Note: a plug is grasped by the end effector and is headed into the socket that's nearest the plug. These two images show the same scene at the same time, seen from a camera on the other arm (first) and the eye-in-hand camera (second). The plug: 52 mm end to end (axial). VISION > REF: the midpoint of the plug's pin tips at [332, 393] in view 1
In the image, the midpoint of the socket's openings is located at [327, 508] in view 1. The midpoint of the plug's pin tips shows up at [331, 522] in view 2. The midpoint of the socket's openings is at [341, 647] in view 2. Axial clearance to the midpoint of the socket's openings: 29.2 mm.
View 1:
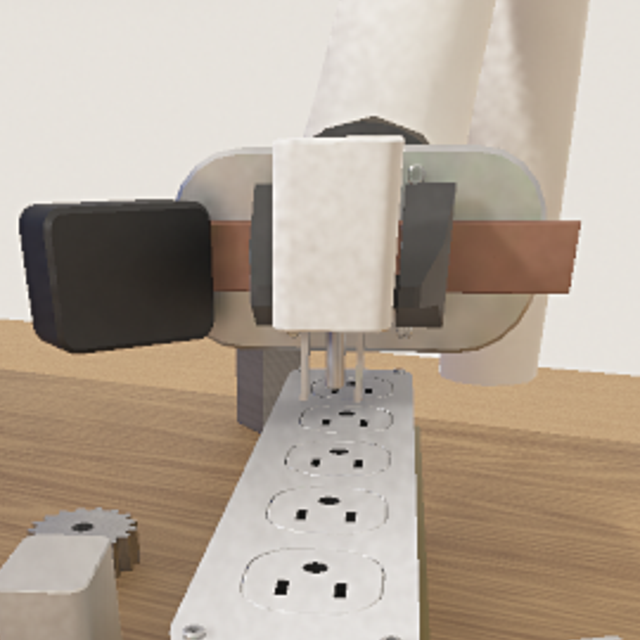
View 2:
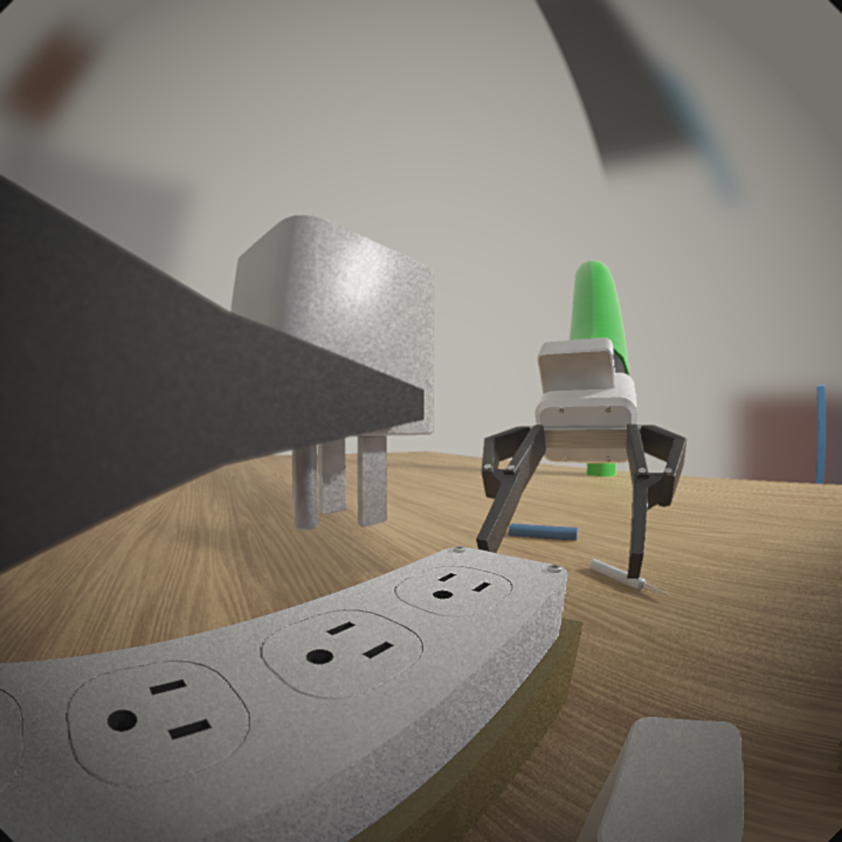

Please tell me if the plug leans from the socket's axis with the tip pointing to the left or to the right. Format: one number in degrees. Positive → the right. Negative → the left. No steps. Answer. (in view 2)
0

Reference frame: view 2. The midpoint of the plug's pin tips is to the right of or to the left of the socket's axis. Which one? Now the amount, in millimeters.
Left, 0.2 mm
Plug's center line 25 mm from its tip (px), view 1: [336, 279]
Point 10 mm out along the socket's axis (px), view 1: [328, 471]
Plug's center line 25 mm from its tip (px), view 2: [330, 393]
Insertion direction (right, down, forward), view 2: [-0.01, 1.00, -0.01]
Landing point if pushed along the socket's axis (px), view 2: [340, 646]
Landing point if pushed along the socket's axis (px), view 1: [328, 508]
